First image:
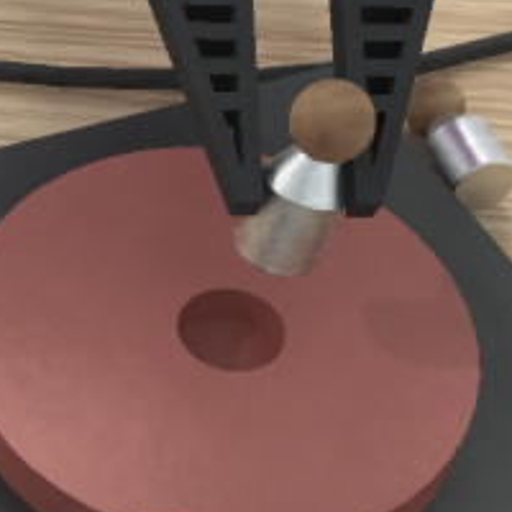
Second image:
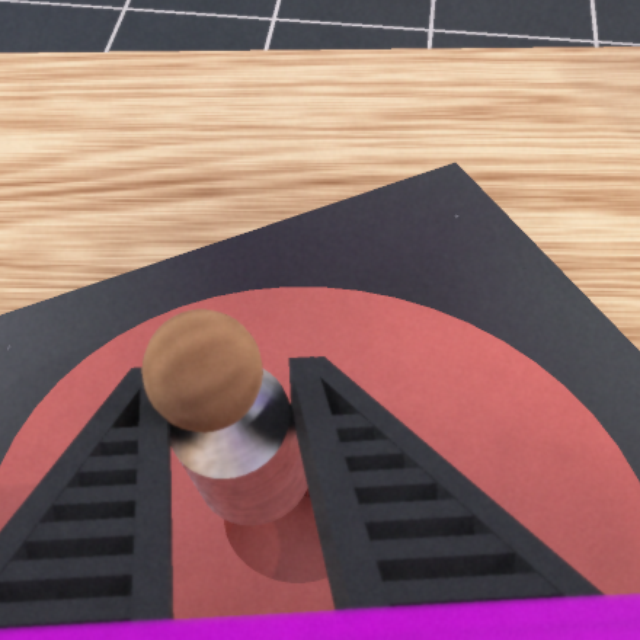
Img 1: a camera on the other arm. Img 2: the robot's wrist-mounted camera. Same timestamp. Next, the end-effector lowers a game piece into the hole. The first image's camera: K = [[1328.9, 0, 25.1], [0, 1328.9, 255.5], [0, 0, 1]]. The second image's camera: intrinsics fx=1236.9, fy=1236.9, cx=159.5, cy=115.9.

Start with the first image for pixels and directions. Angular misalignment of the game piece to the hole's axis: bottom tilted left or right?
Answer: left
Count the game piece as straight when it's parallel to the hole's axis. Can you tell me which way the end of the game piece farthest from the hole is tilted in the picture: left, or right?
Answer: Right
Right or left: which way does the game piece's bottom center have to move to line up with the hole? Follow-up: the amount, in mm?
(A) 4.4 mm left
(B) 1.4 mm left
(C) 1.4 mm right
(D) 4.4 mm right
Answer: A
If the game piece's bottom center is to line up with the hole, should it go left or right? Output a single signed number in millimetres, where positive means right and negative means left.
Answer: -4.4
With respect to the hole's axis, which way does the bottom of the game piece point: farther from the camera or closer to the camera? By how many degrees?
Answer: 14° closer
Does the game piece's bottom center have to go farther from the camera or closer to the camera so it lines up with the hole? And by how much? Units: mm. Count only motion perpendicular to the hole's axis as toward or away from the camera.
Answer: 4.9 mm closer
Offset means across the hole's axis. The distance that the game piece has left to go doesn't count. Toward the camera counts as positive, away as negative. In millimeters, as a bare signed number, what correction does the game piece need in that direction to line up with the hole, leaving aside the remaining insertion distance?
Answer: 4.9
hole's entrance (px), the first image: (231, 329)
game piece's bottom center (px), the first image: (274, 252)
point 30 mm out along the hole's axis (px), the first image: (255, 210)
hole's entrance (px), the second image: (294, 519)
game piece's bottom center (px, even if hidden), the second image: (255, 469)
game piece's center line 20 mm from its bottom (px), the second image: (216, 397)
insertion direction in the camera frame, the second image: [0.06, 0.79, 0.61]
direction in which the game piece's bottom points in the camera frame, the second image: [0.28, 0.63, 0.73]
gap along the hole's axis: 16.5 mm
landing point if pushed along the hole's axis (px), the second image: (256, 543)
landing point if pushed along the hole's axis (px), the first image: (259, 314)
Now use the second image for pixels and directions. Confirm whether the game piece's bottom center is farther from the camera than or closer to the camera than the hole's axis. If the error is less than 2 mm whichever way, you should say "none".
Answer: closer
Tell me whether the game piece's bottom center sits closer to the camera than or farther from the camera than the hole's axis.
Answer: closer
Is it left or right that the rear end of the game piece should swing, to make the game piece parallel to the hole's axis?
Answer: right
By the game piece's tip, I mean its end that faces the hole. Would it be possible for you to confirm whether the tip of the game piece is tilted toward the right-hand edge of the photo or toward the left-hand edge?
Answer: It is tilted toward the right-hand edge.
